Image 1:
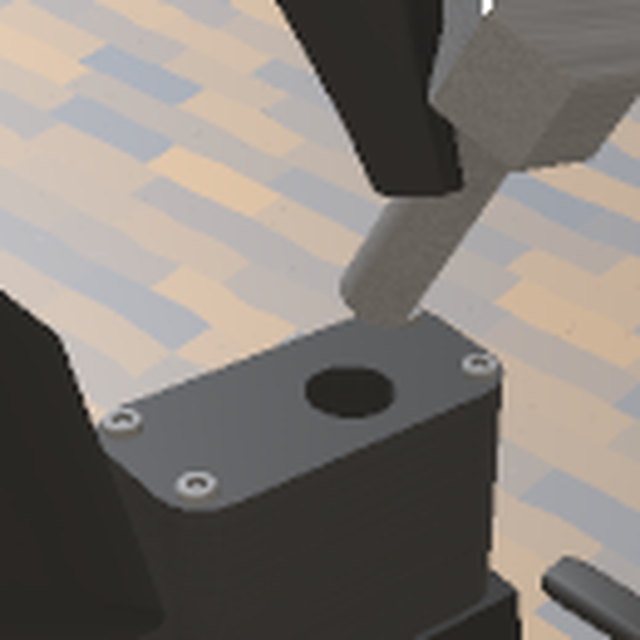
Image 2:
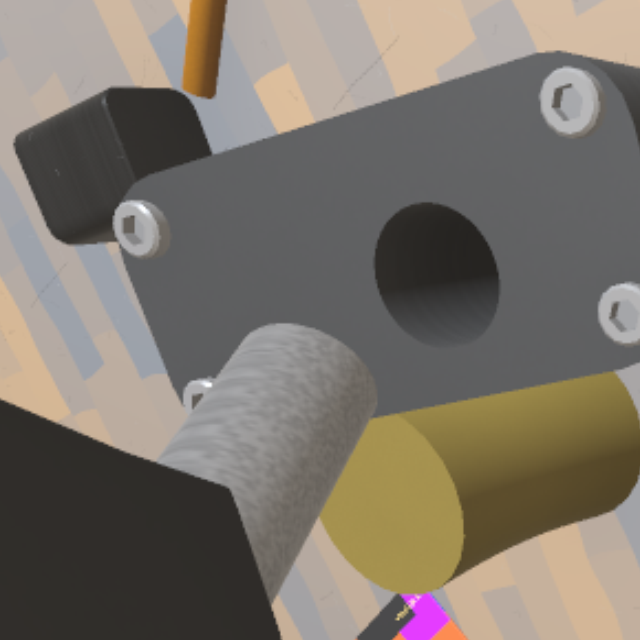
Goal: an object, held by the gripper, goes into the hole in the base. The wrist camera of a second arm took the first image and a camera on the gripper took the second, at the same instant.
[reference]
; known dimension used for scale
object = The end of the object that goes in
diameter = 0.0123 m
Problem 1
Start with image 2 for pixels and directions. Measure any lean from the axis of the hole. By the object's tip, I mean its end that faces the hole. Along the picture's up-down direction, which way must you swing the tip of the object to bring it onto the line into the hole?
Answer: Downward
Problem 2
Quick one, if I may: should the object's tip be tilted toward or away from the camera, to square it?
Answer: Toward
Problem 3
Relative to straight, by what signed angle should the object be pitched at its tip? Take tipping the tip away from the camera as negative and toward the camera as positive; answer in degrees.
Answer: +8°
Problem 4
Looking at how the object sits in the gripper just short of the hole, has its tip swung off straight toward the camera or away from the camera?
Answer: Its tip has swung 8° away from the camera.
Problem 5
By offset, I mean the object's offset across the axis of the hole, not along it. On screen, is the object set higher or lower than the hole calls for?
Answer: lower
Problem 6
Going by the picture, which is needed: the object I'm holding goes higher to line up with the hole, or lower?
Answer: higher
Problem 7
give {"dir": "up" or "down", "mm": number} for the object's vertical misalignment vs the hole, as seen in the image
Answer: {"dir": "down", "mm": 7.3}
